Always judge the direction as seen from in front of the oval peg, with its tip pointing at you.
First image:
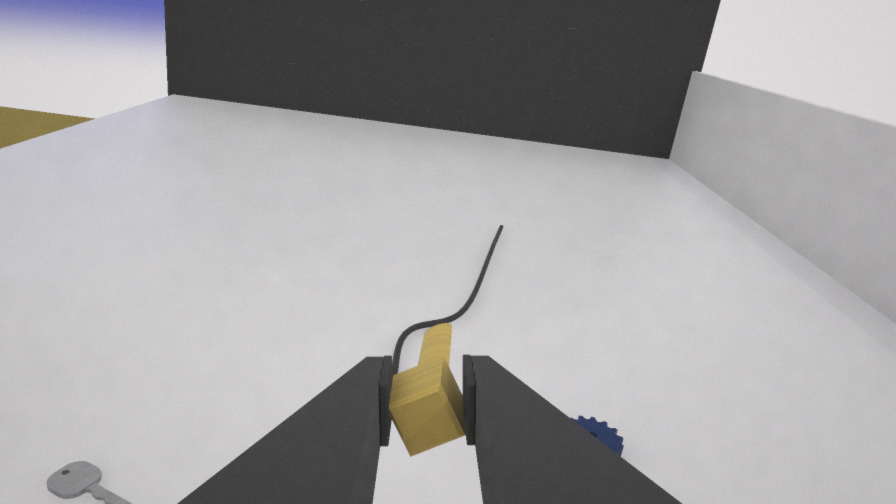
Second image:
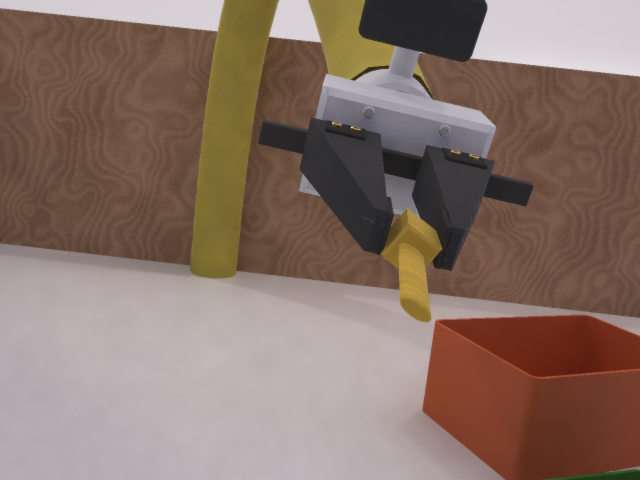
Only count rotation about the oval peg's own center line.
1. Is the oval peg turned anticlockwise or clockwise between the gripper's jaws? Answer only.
clockwise
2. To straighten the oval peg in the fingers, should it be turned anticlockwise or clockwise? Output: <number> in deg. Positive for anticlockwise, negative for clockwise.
24.1
